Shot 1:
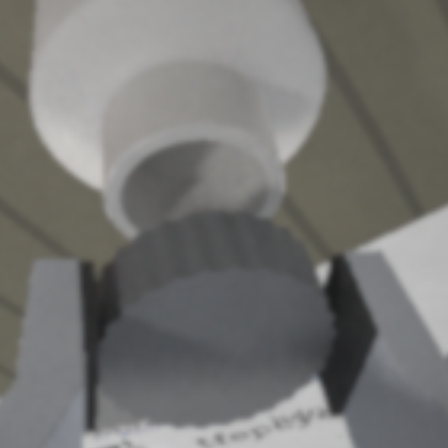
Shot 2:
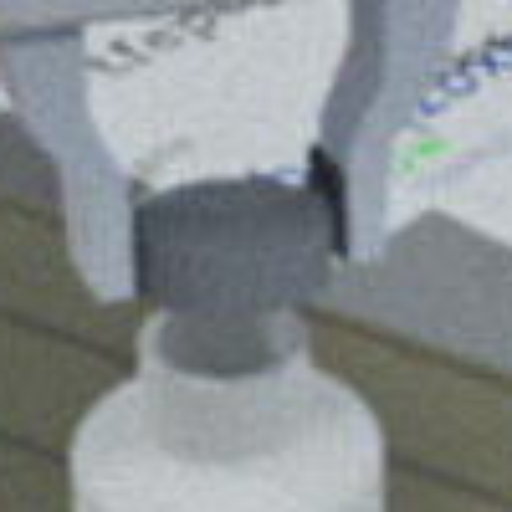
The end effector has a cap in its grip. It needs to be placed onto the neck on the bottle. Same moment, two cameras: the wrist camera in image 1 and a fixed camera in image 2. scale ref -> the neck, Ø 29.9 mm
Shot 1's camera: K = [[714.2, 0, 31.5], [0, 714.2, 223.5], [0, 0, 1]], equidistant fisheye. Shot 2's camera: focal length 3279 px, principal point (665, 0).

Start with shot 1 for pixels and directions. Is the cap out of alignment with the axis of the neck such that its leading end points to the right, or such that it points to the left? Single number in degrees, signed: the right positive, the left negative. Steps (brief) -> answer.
Leading end at (204, 300)
10 mm back along its center line: (215, 350)
If it were straight, that would be at (210, 356)
The difference has a component of 5.3 px to the right
At about 6.92 px/mm, that's 5.3 / 6.92 = 0.8 mm
Its back end leans asin(0.8 / 10) = 5° that way, so its leading end points to the left
Answer: -5

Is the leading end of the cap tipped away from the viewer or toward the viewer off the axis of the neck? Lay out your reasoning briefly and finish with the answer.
Leading end at (204, 300)
10 mm back along its center line: (215, 350)
If it were straight, that would be at (210, 356)
The difference has a component of 5.2 px toward the viewer
At about 3.51 px/mm, that's 5.2 / 3.51 = 1.5 mm
Its back end leans asin(1.5 / 10) = 9° that way, so its leading end points away from the viewer
Answer: Away

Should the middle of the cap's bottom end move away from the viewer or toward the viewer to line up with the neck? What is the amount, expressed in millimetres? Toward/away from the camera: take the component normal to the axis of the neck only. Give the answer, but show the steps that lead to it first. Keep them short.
Shot 1: leading end at (204, 300), neck at (195, 196)
Shot 2: leading end at (232, 275), neck at (223, 337)
Let g be the gap along the axis, d the offset away from shot 1's camera, and s the offset to the right in shot 1
s ≈ -0.8 mm
In shot 1 it looks 15.9 mm out along the axis: 0.73 g + 0.68 d = 15.9
In shot 2 it looks 10.6 mm out along the axis: 0.82 g - 0.51 d + 0.27 s = 10.6
Solving: g = 16.6 mm, d = 5.5 mm
Answer: 5.5 mm toward
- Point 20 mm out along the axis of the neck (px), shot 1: (209, 297)
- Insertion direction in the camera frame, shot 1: [0.05, -0.75, 0.66]
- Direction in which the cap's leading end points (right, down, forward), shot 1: [0.01, -0.63, 0.77]
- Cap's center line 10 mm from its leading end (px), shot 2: (230, 223)
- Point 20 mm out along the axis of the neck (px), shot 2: (220, 244)
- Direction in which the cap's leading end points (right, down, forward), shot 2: [-0.02, 0.94, 0.34]
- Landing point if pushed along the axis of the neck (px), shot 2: (234, 353)
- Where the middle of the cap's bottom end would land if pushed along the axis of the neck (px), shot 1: (193, 218)

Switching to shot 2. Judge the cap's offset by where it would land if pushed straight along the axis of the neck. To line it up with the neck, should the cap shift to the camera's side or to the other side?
the other side
